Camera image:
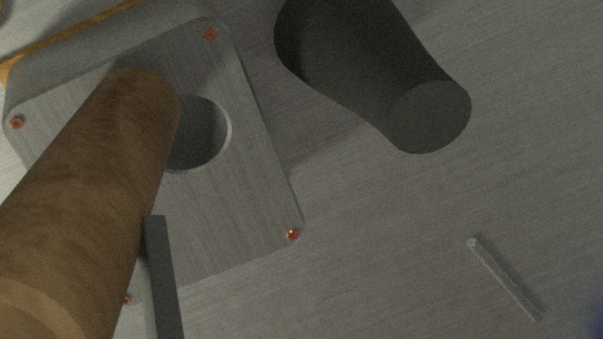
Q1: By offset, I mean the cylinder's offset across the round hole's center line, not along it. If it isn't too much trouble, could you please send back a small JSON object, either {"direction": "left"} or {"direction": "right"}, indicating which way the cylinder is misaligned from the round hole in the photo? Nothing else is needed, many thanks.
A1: {"direction": "left"}
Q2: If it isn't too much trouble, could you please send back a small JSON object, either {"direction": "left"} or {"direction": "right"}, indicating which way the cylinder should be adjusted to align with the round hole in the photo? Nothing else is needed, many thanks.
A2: {"direction": "right"}
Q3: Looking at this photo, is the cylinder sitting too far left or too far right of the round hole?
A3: It's sitting too far left.
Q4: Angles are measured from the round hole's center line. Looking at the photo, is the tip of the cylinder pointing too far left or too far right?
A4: It's pointing too far right.
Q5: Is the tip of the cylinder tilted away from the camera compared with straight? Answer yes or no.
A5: yes
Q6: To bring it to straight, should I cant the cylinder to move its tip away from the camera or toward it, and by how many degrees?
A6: Tip toward the camera, 14°
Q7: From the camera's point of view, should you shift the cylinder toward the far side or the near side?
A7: The far side
